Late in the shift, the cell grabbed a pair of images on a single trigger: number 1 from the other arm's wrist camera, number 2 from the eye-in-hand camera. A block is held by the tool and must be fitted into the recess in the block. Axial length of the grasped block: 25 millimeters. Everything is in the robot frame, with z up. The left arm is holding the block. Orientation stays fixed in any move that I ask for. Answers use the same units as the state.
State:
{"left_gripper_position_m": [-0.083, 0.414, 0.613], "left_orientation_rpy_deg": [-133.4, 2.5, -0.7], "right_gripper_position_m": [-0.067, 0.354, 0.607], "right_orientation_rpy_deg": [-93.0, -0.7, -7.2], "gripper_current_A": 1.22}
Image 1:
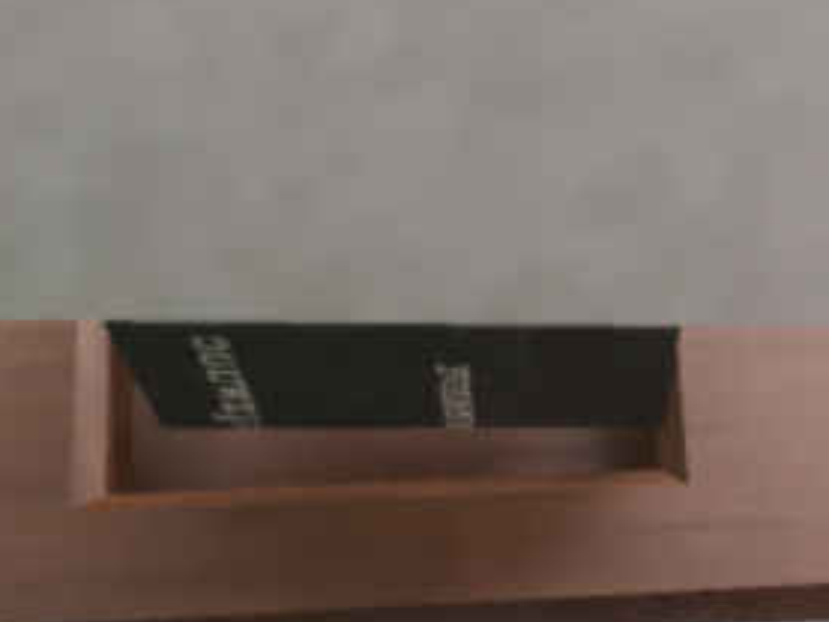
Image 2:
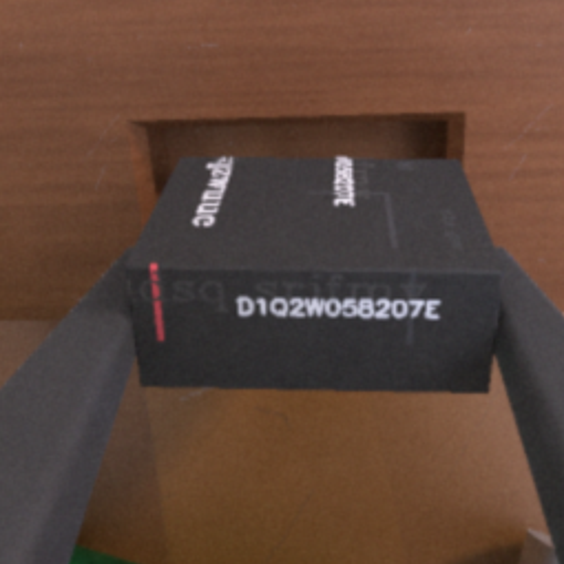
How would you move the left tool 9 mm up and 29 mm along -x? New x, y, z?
[-0.112, 0.414, 0.622]
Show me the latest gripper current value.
1.22 A
